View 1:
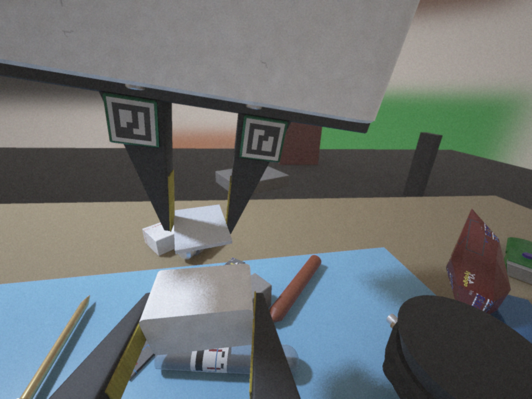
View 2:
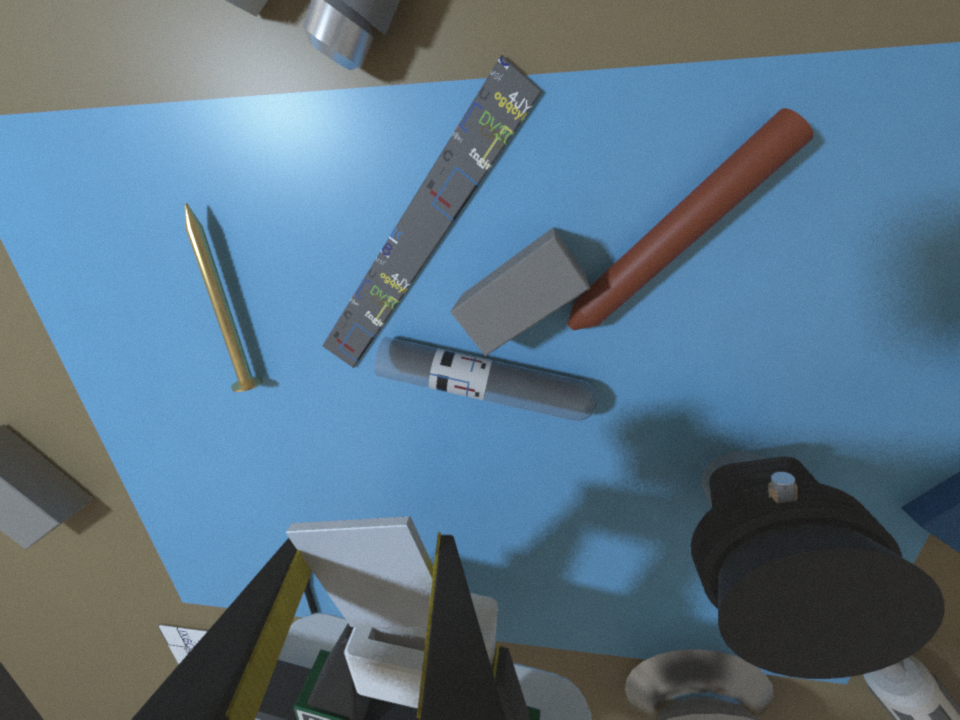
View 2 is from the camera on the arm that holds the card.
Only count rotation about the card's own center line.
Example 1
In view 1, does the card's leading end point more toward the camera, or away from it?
toward
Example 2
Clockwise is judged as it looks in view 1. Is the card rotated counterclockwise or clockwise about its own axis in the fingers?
counterclockwise
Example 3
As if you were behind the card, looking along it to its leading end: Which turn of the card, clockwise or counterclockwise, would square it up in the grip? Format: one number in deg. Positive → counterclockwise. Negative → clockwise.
7
